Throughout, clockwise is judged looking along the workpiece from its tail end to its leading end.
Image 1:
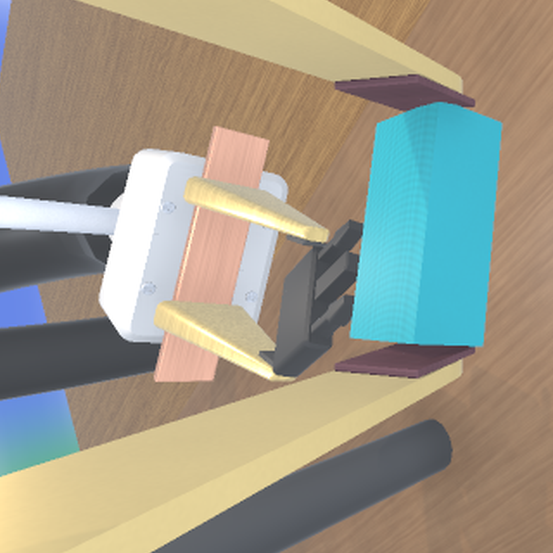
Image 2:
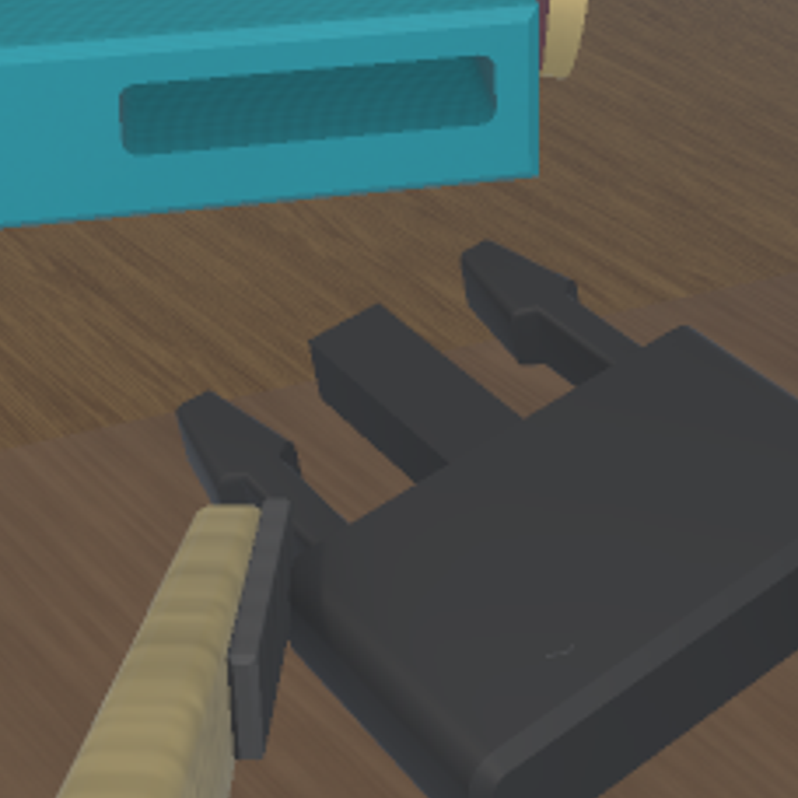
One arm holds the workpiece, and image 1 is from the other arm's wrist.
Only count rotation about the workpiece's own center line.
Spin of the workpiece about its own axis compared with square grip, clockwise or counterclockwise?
counterclockwise
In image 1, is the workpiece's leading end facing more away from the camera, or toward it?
toward
